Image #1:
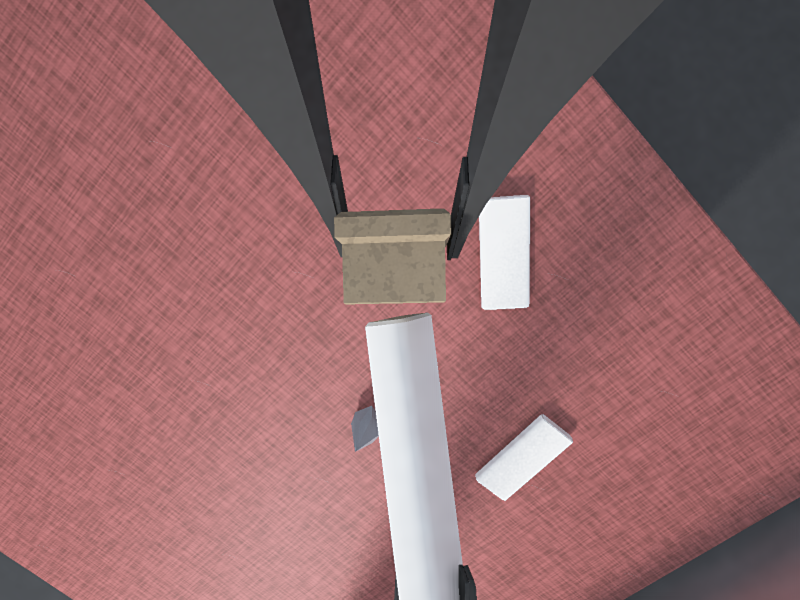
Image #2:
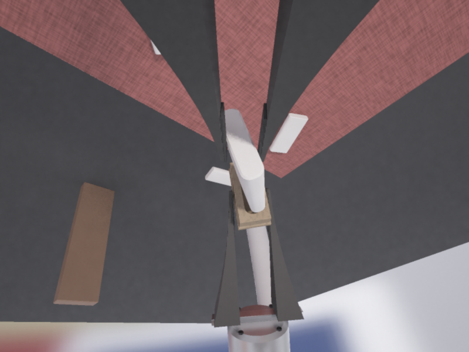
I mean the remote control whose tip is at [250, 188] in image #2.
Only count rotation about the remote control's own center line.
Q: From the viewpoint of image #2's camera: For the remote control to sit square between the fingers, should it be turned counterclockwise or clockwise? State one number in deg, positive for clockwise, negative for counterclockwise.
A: 23

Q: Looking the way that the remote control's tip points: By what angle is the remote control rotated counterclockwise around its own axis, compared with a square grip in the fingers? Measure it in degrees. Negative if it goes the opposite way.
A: 23

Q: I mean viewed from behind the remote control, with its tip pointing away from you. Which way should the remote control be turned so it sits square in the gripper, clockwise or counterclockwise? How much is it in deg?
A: 23° clockwise
